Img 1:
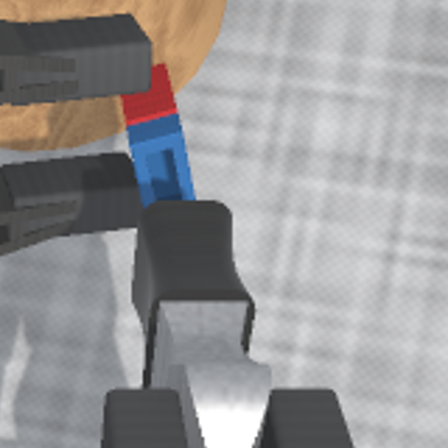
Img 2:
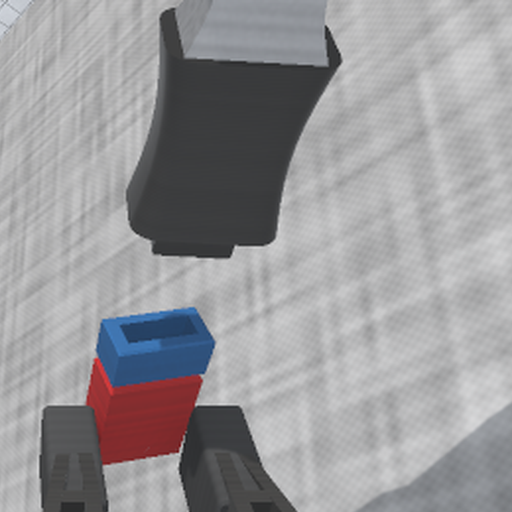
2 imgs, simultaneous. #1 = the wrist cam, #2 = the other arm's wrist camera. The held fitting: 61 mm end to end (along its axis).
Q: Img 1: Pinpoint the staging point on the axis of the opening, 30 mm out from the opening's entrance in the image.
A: (185, 278)
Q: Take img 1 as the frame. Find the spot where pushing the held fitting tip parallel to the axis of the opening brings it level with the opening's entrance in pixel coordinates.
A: (166, 191)
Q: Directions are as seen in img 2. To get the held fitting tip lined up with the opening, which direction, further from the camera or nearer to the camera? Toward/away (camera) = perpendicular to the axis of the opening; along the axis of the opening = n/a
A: Nearer
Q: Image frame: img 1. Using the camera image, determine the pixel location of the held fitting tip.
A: (176, 238)
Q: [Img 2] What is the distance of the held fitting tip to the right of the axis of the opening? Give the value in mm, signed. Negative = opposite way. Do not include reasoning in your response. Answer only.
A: 1.4
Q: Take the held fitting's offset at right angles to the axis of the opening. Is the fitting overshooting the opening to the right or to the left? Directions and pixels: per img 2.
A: right
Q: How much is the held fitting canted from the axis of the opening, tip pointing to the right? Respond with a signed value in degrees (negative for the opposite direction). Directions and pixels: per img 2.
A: -0.3
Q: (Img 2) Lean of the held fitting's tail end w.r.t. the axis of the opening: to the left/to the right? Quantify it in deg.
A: Right, 0.3°
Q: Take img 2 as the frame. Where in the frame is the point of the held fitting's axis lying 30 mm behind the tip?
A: (246, 46)
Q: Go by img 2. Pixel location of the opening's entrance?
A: (158, 329)
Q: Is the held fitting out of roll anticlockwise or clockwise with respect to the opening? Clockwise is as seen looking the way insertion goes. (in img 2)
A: Clockwise
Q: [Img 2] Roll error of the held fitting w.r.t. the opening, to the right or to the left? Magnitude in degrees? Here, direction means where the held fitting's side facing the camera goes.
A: Left, 15.9°
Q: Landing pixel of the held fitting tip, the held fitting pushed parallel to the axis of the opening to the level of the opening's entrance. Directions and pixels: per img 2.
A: (167, 327)
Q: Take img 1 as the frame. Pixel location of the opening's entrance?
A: (165, 183)
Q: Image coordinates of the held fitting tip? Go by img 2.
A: (189, 249)
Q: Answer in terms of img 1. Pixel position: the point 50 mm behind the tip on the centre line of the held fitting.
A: (212, 435)
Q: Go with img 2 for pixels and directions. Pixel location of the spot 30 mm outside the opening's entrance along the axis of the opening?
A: (202, 163)
